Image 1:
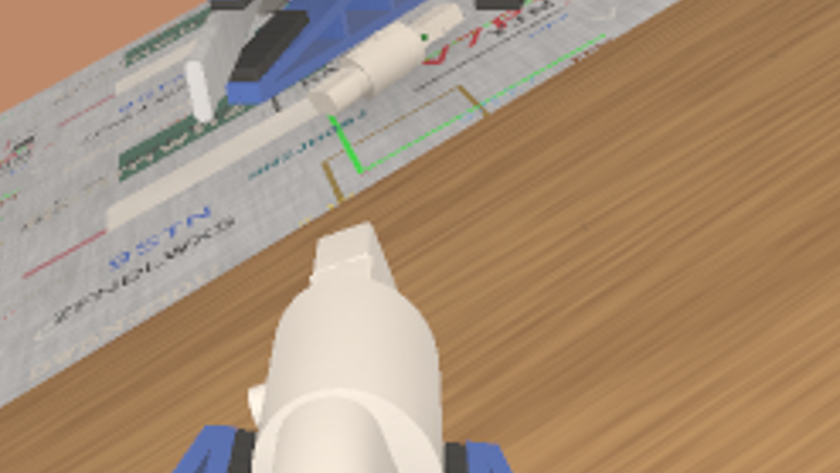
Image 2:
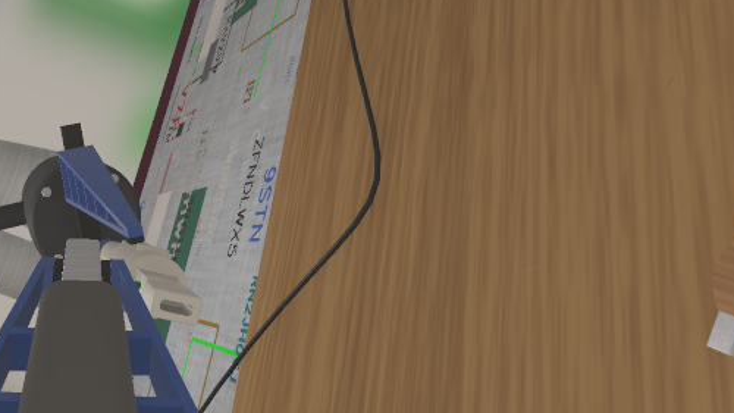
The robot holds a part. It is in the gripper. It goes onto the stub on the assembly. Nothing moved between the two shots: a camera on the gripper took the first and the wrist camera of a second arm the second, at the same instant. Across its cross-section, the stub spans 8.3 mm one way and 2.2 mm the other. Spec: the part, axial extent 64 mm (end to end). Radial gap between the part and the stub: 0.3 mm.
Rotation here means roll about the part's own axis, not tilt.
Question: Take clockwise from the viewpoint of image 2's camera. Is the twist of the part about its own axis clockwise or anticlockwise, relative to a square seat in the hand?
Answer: Clockwise

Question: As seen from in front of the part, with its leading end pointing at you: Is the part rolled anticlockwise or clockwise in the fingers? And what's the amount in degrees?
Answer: Clockwise, 24.1°

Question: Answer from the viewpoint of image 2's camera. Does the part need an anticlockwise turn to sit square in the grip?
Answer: Yes
